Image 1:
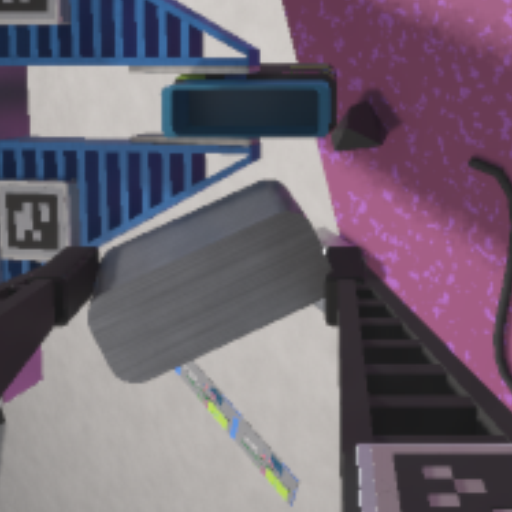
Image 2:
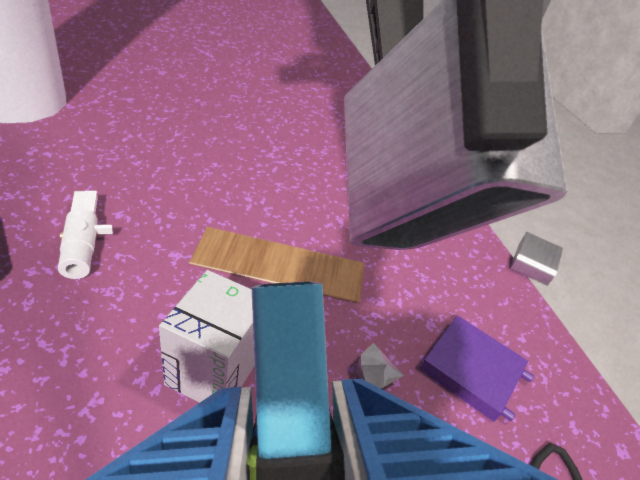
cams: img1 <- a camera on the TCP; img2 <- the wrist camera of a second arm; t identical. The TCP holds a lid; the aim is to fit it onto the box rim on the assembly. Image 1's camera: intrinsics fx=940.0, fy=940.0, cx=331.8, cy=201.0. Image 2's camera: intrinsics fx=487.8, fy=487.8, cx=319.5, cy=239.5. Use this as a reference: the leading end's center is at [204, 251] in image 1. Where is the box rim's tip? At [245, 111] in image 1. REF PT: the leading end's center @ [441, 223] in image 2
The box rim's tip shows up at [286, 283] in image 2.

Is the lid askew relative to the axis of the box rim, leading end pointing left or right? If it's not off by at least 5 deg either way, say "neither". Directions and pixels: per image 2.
neither

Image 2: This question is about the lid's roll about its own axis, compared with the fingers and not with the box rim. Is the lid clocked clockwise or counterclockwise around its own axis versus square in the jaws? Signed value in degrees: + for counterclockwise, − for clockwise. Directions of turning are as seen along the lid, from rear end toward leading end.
23

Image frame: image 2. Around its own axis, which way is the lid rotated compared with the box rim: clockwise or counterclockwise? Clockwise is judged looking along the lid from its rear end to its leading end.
counterclockwise

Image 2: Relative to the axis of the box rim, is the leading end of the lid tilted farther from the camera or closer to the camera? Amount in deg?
closer, 10 deg

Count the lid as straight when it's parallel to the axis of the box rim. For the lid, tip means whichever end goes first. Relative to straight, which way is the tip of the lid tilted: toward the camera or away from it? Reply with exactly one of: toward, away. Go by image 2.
toward

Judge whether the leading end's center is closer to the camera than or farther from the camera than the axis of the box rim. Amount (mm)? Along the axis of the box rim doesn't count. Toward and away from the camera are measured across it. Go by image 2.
closer, 3.0 mm

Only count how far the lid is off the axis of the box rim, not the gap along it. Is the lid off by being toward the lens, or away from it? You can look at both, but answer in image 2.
Toward the lens, 3.0 mm.
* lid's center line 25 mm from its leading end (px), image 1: [211, 292]
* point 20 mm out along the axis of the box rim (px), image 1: [233, 120]
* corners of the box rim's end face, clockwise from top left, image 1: [160, 85], [328, 85], [328, 138], [162, 138]
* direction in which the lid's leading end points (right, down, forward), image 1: [-0.17, -0.20, 0.96]
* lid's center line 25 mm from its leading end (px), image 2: [429, 78]
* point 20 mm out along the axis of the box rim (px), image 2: [281, 162]
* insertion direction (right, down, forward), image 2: [0.05, 1.00, -0.07]
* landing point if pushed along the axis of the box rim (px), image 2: [445, 276]
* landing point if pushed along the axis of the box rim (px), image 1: [210, 241]
